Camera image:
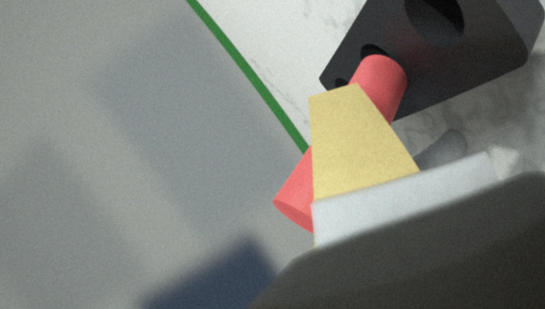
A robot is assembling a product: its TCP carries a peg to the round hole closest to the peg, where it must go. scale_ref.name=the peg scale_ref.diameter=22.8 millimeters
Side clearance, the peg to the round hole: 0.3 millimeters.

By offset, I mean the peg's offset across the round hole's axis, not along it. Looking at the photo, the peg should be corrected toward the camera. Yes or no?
No
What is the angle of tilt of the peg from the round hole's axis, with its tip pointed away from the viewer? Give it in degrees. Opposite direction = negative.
14
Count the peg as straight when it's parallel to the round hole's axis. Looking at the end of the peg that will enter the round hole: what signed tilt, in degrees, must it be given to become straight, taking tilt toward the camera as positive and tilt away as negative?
14°
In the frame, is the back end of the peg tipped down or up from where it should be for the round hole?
down
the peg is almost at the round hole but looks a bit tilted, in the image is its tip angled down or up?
its tip is angled up.
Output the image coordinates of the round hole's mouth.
(378, 66)
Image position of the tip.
(382, 76)
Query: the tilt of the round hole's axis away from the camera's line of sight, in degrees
55°
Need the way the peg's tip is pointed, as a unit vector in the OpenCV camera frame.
[0.60, -0.75, 0.29]
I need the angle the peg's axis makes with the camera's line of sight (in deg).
45°
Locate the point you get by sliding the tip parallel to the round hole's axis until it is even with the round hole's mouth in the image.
(388, 71)
